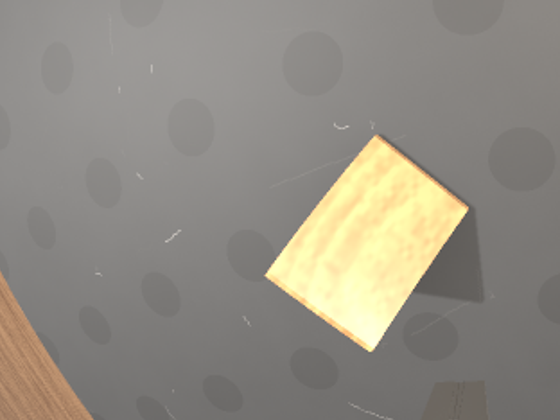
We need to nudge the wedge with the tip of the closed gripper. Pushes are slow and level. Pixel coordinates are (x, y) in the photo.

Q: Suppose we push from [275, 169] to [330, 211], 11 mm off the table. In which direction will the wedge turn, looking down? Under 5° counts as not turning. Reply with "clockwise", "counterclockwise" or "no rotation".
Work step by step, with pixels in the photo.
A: In the photo, it goes mostly right.
The center of mass is at [366, 244]. Projected to the push's height, it's at [368, 240].
The push's line passes through the center of mass.
Pushing right, through the center of mass, slides it with almost no turn.
Answer: no rotation
